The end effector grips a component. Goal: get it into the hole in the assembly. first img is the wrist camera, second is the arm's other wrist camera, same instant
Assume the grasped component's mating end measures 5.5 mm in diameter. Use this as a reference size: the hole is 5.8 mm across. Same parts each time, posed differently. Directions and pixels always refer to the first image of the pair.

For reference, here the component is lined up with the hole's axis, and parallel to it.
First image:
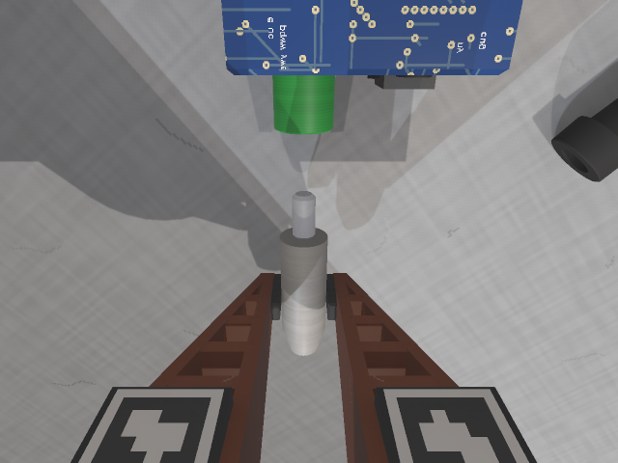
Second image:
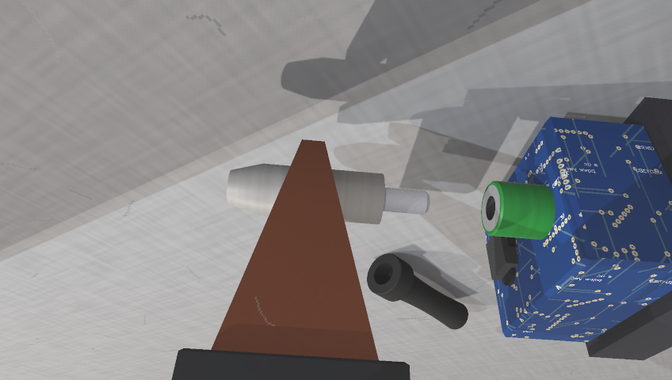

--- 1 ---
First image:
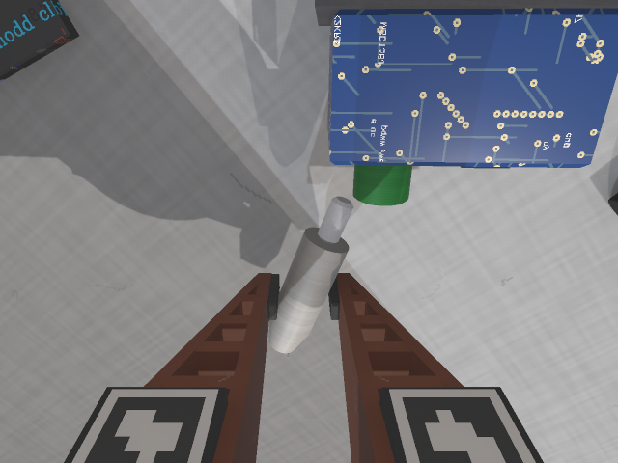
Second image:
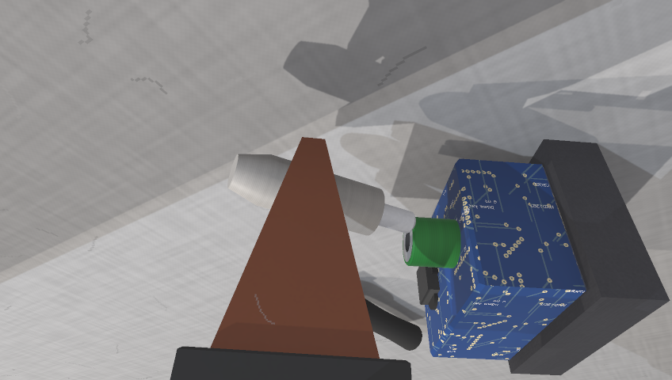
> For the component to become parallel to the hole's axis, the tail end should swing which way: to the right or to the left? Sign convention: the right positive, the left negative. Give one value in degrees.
19.9

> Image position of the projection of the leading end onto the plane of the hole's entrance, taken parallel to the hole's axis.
[344, 196]

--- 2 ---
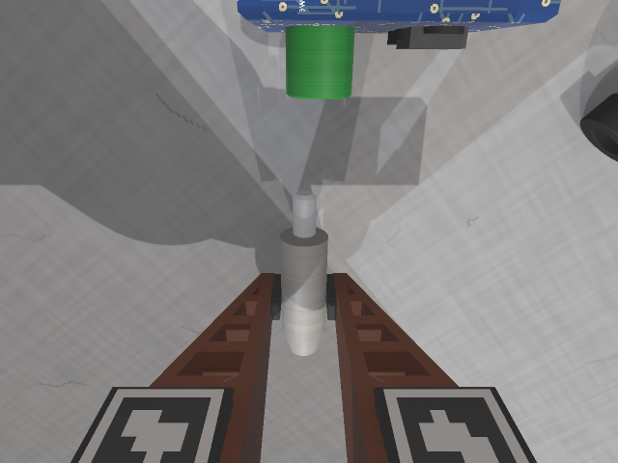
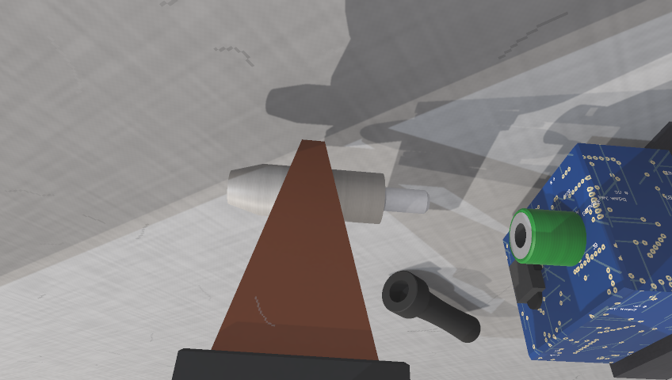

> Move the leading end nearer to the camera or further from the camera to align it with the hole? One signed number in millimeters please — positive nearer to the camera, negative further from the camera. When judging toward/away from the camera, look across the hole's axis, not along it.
5.8

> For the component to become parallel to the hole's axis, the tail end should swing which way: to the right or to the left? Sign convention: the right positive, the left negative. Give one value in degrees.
-0.1

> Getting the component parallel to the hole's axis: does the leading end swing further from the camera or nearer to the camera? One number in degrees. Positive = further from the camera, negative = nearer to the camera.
0.7

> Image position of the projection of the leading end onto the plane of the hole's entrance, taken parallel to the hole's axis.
[305, 93]
